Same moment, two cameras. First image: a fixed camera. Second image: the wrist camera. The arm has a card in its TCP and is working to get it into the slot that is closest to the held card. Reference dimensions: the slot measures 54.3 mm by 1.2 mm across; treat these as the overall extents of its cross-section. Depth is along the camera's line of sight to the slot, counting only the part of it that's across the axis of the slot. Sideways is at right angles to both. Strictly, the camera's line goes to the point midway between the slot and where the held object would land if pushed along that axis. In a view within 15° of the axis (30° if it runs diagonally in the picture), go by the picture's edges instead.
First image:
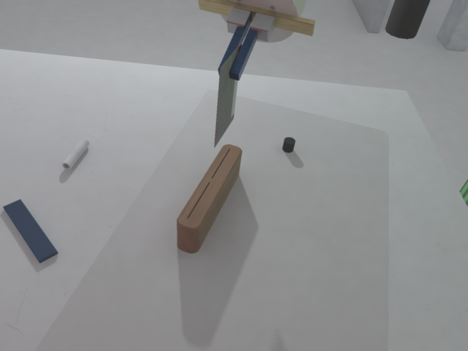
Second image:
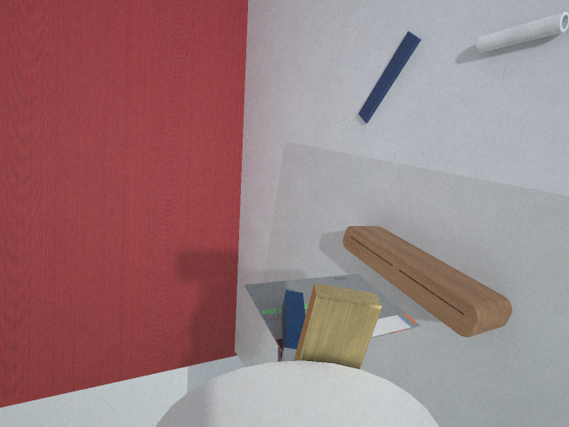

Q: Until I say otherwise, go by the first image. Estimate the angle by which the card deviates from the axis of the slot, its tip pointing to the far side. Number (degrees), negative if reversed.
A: 0
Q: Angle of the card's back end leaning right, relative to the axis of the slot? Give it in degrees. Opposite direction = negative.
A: 0
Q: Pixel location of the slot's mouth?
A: (221, 162)
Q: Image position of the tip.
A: (224, 132)
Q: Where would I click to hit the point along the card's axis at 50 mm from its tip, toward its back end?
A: (228, 90)
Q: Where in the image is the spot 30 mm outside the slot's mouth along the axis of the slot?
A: (223, 141)
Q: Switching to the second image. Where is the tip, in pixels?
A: (385, 296)
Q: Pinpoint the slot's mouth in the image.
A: (427, 289)
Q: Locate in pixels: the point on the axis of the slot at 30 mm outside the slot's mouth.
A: (398, 294)
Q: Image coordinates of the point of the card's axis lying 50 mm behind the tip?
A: (321, 306)
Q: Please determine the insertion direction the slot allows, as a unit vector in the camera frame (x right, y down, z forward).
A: [0.88, 0.02, 0.47]
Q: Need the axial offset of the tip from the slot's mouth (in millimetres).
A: 42.0 mm
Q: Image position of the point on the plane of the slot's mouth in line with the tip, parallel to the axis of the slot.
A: (427, 290)
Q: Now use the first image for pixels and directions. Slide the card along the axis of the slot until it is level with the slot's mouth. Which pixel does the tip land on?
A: (221, 162)
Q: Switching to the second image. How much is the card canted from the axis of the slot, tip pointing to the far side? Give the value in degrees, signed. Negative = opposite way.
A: 0
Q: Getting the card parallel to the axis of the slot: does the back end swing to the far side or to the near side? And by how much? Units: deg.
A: 0°
